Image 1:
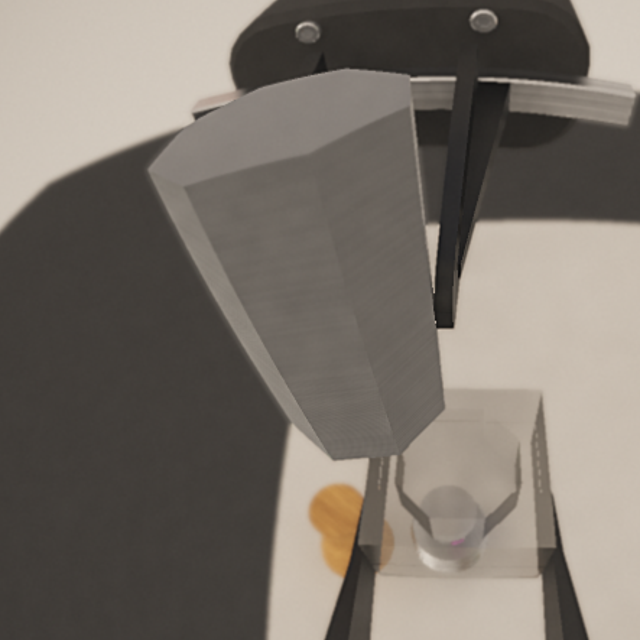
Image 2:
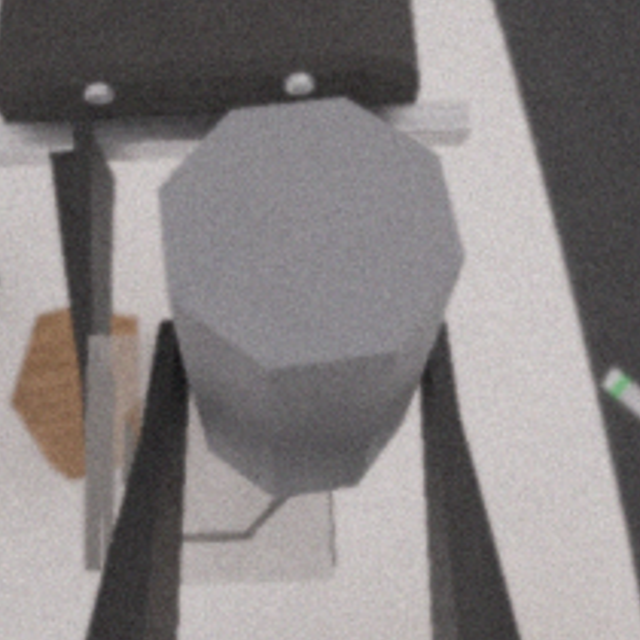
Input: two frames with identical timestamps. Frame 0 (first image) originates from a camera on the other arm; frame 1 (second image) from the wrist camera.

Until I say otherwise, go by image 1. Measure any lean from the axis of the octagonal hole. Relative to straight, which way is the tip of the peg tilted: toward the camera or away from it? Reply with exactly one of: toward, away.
away
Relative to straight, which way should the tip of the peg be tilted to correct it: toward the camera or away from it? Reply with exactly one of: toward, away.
toward
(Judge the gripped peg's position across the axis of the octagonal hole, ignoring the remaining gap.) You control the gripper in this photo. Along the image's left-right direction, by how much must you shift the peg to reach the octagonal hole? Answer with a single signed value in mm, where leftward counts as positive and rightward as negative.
-14 mm
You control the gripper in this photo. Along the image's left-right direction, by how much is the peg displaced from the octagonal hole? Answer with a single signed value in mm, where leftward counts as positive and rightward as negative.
+14 mm
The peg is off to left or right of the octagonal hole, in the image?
Left
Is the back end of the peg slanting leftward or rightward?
It slants leftward.
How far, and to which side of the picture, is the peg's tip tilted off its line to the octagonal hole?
2° to the right
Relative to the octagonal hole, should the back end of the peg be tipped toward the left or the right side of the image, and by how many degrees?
Toward the right side, 2 degrees
